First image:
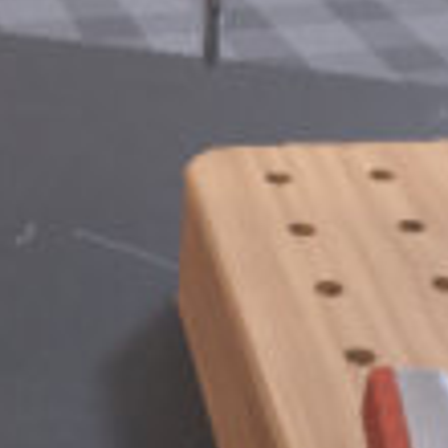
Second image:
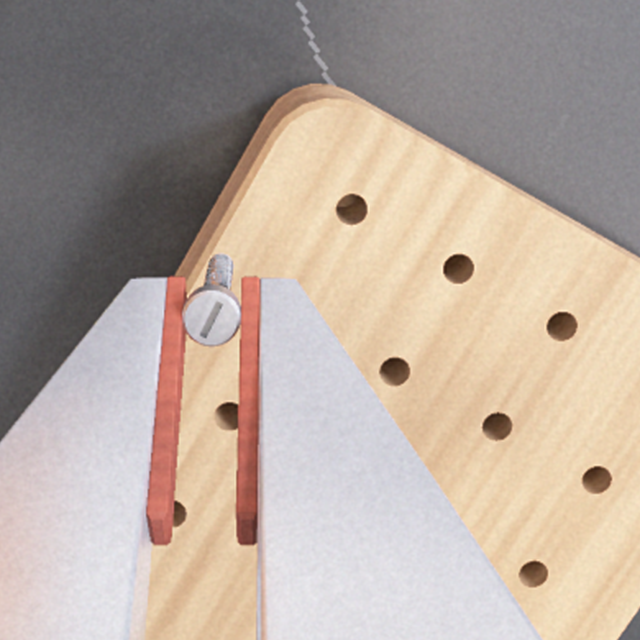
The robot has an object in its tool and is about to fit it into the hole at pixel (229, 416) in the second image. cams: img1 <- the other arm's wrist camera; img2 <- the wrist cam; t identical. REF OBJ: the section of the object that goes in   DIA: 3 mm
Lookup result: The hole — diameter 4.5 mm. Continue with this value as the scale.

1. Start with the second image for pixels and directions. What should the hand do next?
Move the object 1.9 mm right and 29.0 mm away from the camera. Then slide it straight in.
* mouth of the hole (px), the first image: (329, 288)
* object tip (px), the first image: (210, 67)
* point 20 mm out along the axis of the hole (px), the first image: (344, 165)
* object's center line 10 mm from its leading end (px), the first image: (213, 3)
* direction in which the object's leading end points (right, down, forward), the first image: [0.01, 0.85, 0.53]
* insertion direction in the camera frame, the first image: [-0.02, 0.85, 0.52]
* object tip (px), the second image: (221, 265)
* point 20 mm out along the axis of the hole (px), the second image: (227, 479)
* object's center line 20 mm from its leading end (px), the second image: (211, 316)
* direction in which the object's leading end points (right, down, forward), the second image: [0.00, -0.20, 0.98]
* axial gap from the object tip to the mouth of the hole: 24.4 mm
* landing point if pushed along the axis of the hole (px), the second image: (224, 220)
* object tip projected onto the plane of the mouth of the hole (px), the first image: (200, 209)

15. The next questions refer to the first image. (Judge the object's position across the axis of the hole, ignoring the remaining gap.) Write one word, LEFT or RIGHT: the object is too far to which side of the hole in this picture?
LEFT

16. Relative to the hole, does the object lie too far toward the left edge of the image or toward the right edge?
It lies too far toward the left edge.
